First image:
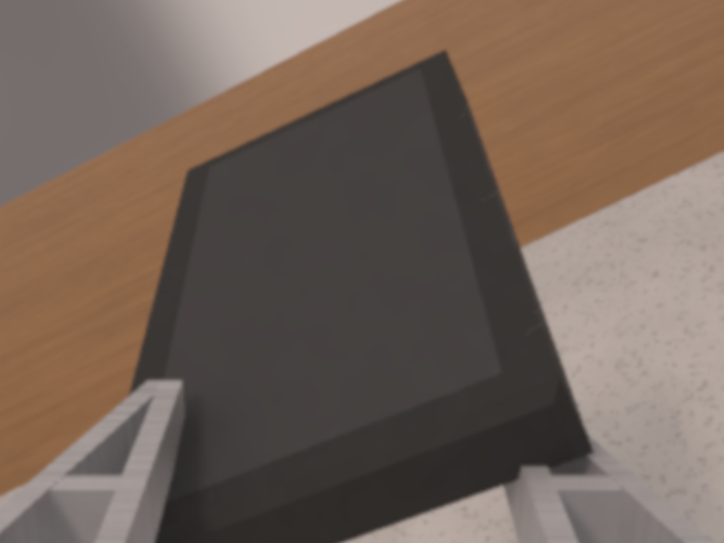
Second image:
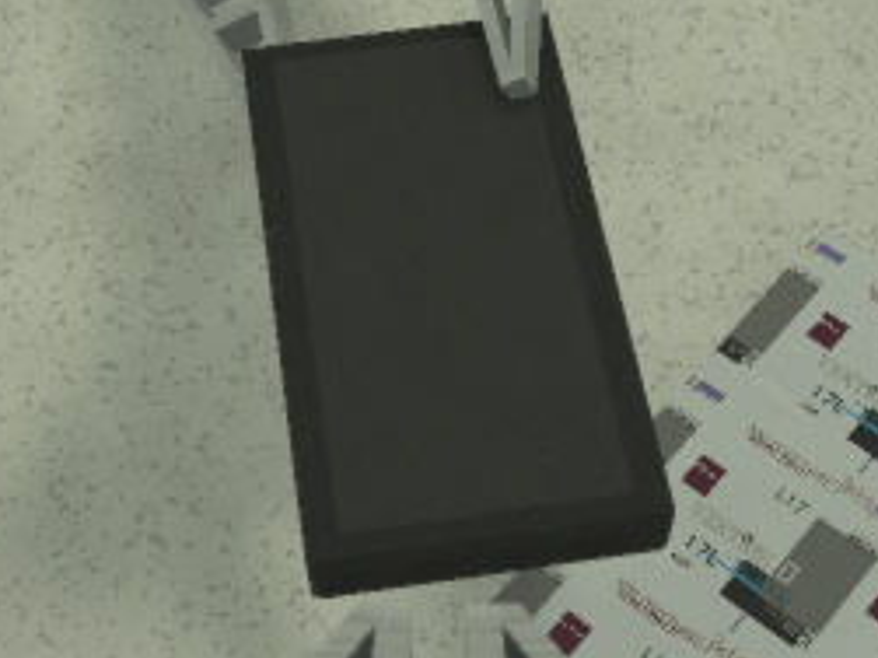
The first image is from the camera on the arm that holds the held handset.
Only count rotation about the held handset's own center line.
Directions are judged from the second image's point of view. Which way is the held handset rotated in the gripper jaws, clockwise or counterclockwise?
clockwise
